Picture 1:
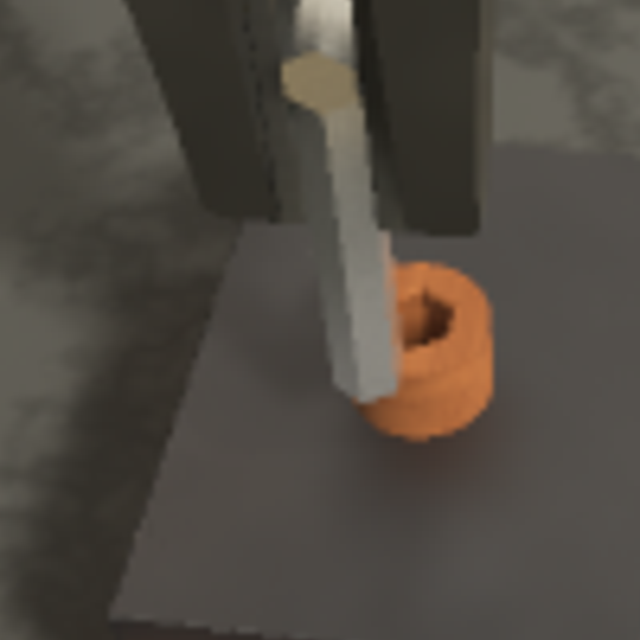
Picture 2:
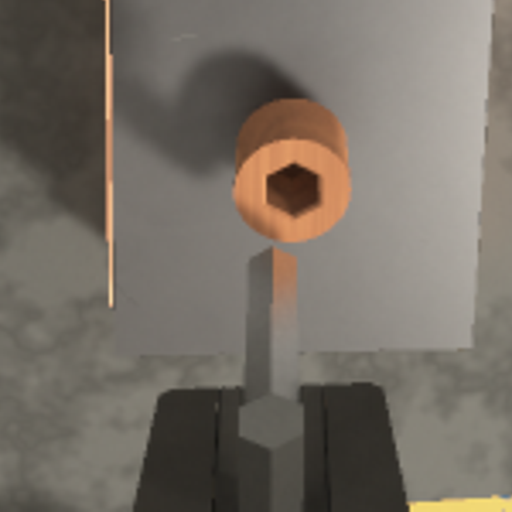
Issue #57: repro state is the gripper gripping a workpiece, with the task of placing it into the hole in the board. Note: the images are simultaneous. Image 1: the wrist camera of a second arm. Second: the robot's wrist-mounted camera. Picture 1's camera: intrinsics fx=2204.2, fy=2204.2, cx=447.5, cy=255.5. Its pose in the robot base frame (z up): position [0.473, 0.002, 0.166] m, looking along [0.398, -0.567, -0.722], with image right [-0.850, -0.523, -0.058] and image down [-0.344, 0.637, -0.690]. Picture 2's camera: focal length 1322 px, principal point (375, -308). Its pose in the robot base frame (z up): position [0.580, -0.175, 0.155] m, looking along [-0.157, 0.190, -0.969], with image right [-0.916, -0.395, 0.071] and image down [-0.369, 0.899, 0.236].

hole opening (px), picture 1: (414, 317)
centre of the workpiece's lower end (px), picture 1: (369, 377)
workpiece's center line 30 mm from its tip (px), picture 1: (334, 101)
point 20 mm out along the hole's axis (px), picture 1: (396, 143)
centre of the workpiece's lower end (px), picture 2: (272, 268)
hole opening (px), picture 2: (292, 191)
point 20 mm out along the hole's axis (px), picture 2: (294, 321)
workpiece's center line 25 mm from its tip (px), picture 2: (271, 453)
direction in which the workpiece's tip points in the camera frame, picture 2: [-0.07, -0.24, 0.97]
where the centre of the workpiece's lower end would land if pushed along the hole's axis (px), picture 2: (272, 258)
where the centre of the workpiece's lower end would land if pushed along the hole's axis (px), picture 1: (371, 390)

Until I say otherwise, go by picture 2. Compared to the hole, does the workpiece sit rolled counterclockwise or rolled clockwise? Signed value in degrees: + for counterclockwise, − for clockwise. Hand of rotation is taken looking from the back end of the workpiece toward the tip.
+1

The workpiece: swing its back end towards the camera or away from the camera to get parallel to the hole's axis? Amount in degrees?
0°

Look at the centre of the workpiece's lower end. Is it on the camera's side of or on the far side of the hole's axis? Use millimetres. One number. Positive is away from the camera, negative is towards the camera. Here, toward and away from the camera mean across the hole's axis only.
+8

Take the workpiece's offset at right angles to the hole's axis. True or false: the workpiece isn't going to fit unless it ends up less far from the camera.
True

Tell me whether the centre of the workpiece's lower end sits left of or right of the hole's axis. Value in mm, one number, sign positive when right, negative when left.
-2

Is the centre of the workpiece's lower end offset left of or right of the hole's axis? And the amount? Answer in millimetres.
left, 2 mm
